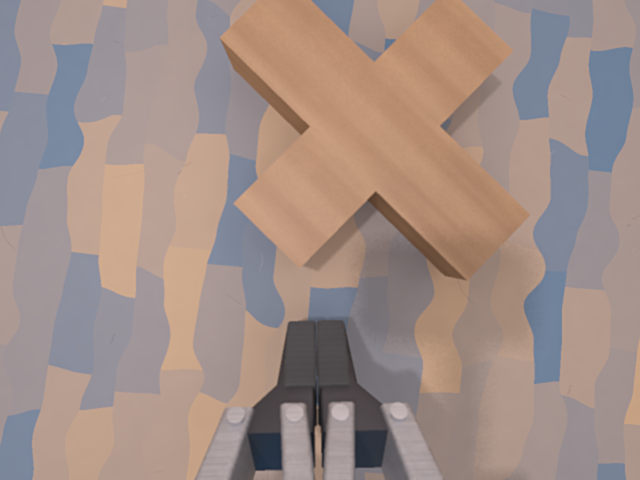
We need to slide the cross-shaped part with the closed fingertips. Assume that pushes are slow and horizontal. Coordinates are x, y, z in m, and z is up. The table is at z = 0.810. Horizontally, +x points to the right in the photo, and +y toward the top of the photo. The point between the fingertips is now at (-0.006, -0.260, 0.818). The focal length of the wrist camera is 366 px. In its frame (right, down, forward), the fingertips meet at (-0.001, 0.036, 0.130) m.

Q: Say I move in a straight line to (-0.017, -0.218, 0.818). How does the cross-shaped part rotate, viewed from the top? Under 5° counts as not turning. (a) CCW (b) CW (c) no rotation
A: b

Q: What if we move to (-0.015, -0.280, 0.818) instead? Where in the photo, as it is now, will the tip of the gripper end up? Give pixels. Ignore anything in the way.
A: (293, 399)

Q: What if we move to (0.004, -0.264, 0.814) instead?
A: (343, 351)

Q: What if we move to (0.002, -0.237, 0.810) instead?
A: (337, 275)
